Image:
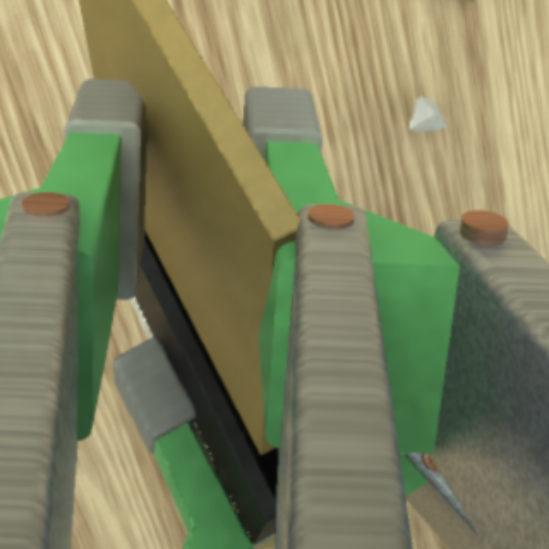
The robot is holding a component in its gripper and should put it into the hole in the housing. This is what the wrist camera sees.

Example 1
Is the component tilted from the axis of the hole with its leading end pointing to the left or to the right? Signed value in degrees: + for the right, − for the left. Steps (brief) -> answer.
Leading end at (188, 290)
50 mm back along its center line: (172, 128)
If it were straight, that would be at (194, 161)
The difference has a component of 23.7 px to the left
At about 7.89 px/mm, that's 23.7 / 7.89 = 3.0 mm
Its tail end leans asin(3.0 / 50) = 3° that way, so its leading end points to the right
Answer: 3
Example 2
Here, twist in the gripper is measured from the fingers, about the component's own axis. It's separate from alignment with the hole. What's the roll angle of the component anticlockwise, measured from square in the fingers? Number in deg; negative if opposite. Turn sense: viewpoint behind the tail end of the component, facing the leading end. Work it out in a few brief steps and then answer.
Across its leading end, its midline runs from (178, 295) to (197, 286)
Square in the fingers, that would run from (177, 290) to (198, 290)
So it's rolled about 28° anticlockwise
Answer: 28
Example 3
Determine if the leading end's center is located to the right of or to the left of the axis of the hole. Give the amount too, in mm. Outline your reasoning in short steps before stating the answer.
Leading end at (188, 290), hole at (201, 322)
Gap along the axis ≈ 3.4 mm
Pushed straight in, it lands at (187, 297)
Its miss has a component of 15.5 px to the left
Scale that way ≈ 5.93 px/mm
Offset = 15.5 / 5.93 = 2.6 mm
Answer: 2.6 mm left
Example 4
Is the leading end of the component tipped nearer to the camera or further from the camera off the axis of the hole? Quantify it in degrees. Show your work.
Leading end at (188, 290)
50 mm back along its center line: (172, 128)
If it were straight, that would be at (194, 161)
The difference has a component of 32.4 px further from the camera
At about 7.07 px/mm, that's 32.4 / 7.07 = 4.6 mm
Its tail end leans asin(4.6 / 50) = 5° that way, so its leading end points nearer to the camera
Answer: 5° nearer
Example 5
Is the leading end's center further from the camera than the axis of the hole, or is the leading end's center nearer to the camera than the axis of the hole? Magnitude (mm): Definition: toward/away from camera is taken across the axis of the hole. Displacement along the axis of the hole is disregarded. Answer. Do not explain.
4.2 mm further
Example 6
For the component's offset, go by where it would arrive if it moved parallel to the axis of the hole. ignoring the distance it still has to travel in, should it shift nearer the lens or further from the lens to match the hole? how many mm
nearer the lens, 4.2 mm
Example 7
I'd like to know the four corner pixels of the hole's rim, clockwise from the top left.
(115, 180), (139, 170), (300, 483), (273, 498)
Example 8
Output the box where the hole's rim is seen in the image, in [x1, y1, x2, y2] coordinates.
[115, 170, 300, 498]
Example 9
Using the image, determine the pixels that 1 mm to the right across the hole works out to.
6.0
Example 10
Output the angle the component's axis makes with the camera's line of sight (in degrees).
24
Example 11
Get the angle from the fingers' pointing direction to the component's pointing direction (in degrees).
54
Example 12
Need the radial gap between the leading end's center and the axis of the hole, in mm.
4.9
